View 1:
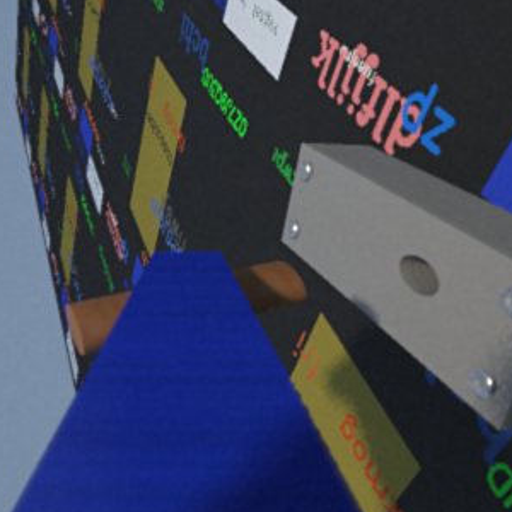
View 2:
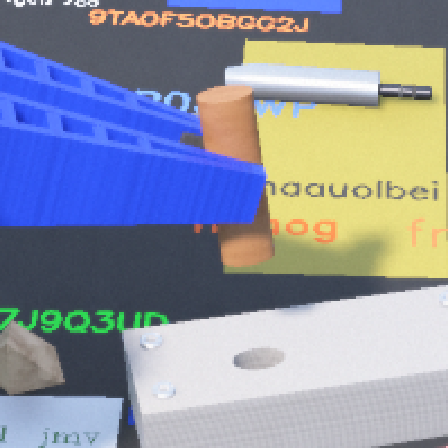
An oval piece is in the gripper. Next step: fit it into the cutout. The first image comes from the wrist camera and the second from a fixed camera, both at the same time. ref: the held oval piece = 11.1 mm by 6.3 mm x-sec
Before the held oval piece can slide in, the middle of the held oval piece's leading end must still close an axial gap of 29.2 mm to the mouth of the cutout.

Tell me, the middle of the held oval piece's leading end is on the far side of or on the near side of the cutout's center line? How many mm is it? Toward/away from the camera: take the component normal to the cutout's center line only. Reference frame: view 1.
1.4 mm to the near side
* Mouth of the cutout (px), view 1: (418, 275)
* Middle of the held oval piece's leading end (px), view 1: (288, 281)
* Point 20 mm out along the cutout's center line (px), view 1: (329, 279)
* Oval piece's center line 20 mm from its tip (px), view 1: (181, 305)
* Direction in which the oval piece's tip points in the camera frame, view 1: [0.92, -0.18, 0.34]
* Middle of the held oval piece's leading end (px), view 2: (248, 257)
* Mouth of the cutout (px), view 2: (259, 358)
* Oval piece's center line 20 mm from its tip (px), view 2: (236, 172)
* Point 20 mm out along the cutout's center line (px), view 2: (255, 288)
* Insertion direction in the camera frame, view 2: [-0.08, 0.67, 0.74]
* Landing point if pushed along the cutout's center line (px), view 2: (253, 361)
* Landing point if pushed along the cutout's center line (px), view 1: (423, 275)

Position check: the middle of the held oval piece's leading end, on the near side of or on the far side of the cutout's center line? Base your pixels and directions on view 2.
Near side

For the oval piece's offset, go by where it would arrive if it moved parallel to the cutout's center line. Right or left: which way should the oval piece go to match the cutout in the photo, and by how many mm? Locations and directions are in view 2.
Right, 1.1 mm
